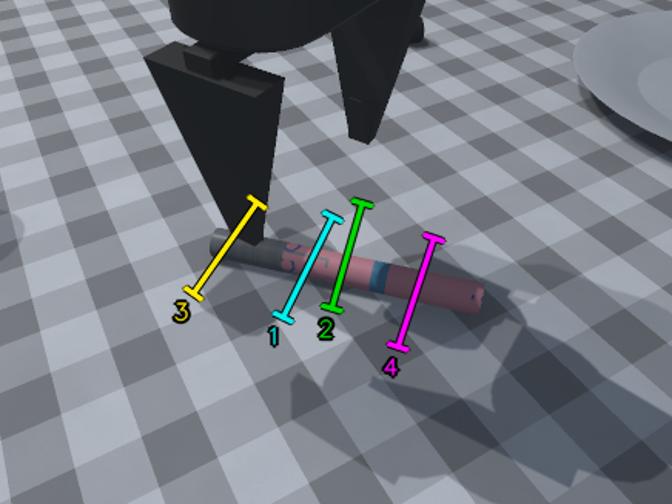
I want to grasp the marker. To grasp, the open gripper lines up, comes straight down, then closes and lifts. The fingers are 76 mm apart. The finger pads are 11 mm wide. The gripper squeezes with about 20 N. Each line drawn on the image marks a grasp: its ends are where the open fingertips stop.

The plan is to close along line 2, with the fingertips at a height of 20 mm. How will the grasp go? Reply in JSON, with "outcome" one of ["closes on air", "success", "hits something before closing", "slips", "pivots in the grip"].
{"outcome": "closes on air"}
